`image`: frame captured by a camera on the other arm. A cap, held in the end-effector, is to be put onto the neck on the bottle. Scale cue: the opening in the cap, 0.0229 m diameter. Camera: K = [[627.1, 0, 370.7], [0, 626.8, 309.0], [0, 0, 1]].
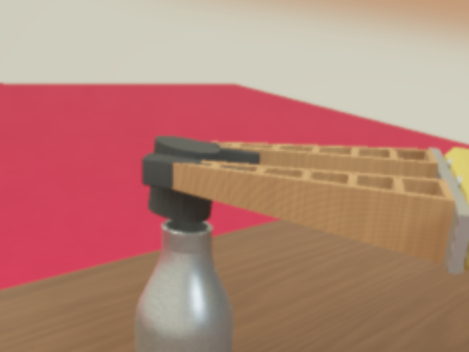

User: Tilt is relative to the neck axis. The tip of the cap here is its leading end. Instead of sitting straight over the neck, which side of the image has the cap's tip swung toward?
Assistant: Left

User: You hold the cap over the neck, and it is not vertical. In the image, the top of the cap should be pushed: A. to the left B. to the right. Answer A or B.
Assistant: A

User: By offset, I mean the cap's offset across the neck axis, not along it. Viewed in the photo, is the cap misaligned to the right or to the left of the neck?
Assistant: Left
